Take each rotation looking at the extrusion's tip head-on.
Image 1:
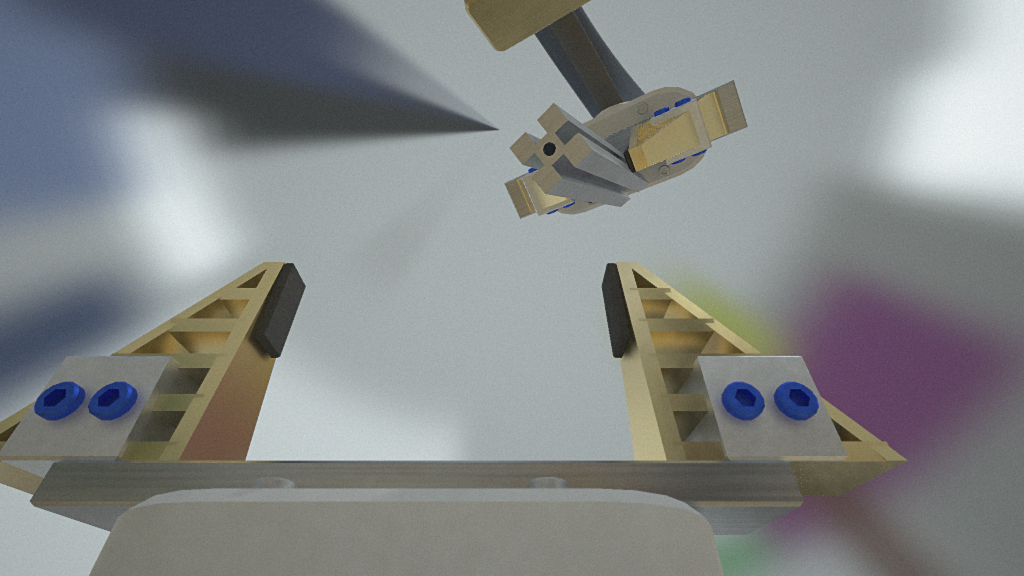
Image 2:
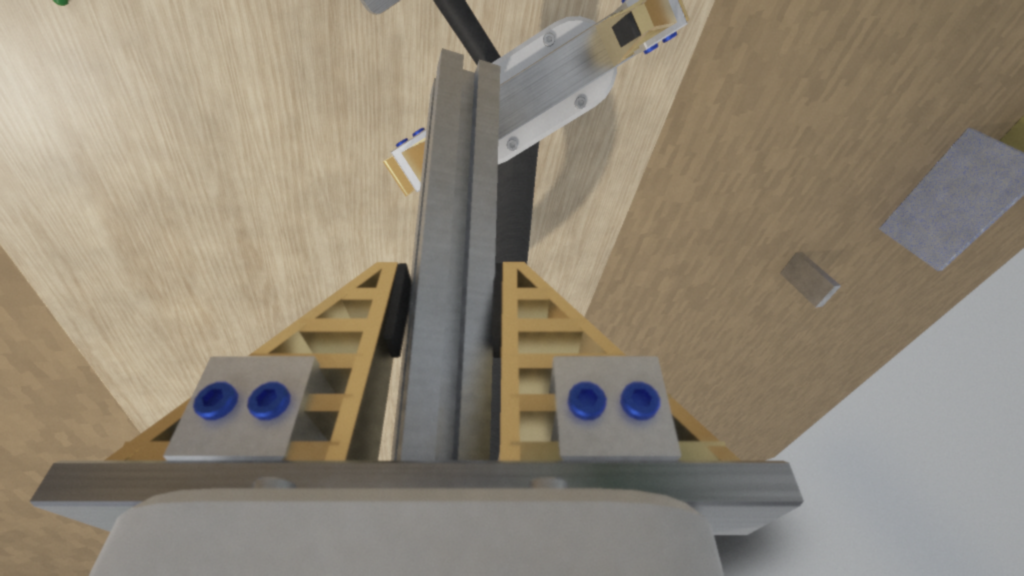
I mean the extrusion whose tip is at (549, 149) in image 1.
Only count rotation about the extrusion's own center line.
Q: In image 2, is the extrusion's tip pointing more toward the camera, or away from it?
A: away
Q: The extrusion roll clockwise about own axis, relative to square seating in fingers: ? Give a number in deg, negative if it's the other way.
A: -20
